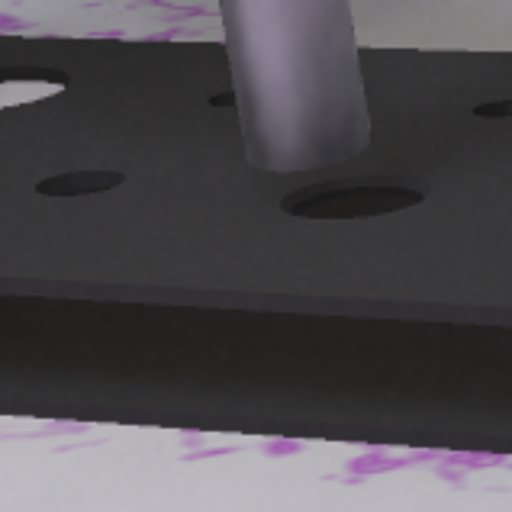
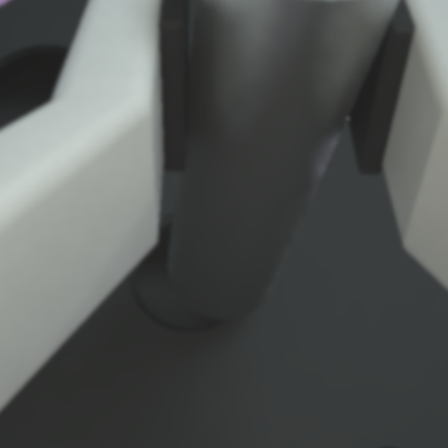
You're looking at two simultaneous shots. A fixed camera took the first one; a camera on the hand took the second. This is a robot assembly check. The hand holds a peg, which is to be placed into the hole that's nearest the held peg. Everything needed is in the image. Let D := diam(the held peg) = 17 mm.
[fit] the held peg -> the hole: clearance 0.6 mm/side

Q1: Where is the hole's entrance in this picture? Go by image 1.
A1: [356, 196]
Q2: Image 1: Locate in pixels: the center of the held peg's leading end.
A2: [309, 148]
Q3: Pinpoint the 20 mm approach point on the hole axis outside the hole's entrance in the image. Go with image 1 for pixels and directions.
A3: [340, 51]
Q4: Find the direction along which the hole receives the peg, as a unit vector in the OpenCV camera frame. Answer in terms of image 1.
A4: [0.09, 0.92, 0.39]
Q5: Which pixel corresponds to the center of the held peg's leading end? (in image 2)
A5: [222, 264]
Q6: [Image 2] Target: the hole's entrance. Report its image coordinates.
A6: [190, 268]
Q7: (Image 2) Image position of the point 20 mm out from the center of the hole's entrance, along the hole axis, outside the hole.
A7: [188, 222]
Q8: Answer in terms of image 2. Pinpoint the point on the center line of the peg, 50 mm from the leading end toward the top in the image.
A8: [273, 71]
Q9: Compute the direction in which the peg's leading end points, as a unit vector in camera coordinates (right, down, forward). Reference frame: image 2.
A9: [-0.09, 0.60, 0.80]
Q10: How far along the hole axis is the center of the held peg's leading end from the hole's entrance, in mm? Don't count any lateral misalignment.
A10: 7.3 mm
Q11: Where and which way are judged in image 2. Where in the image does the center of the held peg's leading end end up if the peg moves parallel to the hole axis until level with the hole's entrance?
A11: [221, 279]
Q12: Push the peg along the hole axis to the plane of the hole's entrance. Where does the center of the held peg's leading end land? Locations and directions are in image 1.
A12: [315, 200]
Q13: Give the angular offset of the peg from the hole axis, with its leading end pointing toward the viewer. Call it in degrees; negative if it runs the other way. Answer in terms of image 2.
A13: 3
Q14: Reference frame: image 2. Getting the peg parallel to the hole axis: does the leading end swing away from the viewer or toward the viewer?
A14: away
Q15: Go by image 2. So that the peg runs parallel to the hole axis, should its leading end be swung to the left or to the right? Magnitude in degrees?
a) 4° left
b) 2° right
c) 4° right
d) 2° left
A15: c
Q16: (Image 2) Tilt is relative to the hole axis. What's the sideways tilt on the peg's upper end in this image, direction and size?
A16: Right, 4°
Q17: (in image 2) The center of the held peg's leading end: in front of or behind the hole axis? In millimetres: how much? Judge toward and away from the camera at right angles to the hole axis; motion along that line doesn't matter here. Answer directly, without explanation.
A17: in front, 1.8 mm
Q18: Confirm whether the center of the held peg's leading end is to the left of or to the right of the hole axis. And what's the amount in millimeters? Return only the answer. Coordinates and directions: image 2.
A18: right, 5.2 mm
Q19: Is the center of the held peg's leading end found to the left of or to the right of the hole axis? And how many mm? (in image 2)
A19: right, 5.2 mm
